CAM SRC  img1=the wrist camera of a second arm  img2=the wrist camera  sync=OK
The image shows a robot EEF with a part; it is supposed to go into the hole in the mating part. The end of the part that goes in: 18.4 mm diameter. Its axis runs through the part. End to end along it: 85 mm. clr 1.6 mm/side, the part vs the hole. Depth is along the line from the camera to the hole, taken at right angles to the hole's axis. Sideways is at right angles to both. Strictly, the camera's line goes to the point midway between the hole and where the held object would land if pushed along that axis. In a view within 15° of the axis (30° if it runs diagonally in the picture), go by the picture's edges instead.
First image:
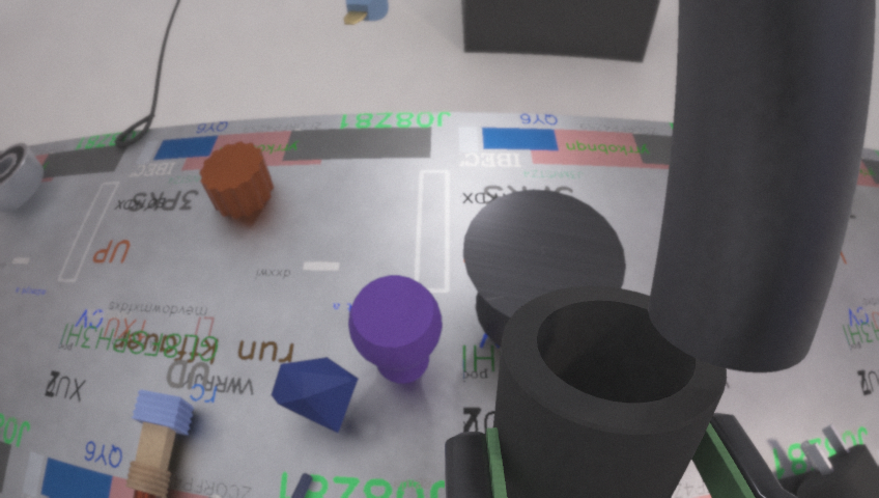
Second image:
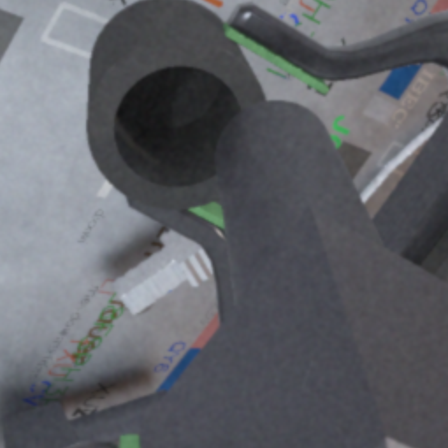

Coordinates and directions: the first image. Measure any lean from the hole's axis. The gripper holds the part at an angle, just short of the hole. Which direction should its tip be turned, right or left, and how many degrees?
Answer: Left, 3 degrees

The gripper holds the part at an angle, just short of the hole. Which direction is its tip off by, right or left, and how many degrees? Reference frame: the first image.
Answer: Right, 3 degrees

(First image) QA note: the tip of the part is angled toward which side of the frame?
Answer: Right

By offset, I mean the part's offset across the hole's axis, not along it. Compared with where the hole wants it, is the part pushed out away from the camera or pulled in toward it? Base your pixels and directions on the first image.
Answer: Pulled in

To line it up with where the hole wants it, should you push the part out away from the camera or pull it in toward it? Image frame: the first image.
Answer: Push out

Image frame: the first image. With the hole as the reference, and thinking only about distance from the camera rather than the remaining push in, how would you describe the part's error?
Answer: Closer to the camera than the target

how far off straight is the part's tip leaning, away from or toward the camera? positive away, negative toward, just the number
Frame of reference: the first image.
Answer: -2°

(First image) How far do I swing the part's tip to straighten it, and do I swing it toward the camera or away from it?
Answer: 2°, away from the camera

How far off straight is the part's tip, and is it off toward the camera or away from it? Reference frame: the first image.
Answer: 2°, toward the camera

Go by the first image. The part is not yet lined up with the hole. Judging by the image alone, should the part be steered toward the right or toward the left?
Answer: Toward the left

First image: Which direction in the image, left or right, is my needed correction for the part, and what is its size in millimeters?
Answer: Left, 12.2 mm
